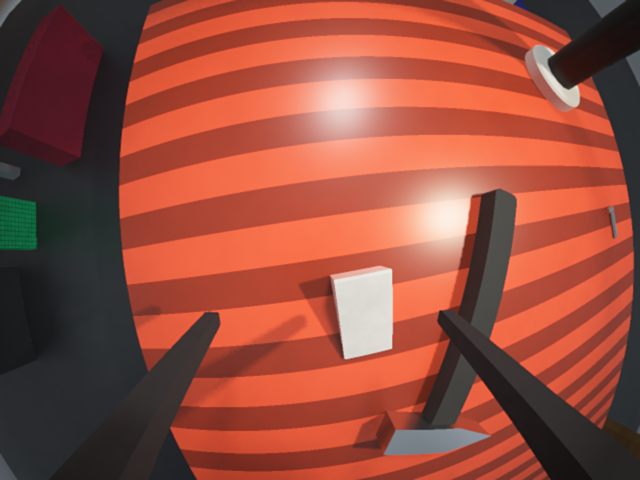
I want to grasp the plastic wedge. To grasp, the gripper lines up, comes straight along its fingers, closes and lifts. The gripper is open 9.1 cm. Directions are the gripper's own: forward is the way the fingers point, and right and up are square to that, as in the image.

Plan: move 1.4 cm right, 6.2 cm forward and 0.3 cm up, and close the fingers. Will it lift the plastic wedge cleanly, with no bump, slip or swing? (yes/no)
no

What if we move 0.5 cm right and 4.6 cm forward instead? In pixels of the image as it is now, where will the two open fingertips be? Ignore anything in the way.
(252, 277) and (411, 277)

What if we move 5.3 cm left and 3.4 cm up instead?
(105, 234) and (315, 235)

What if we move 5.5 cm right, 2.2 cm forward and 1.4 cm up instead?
(351, 268) and (506, 264)

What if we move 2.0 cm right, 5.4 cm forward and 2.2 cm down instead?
(282, 306) and (423, 303)

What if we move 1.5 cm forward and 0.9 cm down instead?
(231, 318) and (421, 316)

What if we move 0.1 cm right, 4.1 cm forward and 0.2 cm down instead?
(244, 284) and (408, 284)

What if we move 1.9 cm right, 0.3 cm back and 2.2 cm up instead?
(259, 269) and (487, 267)
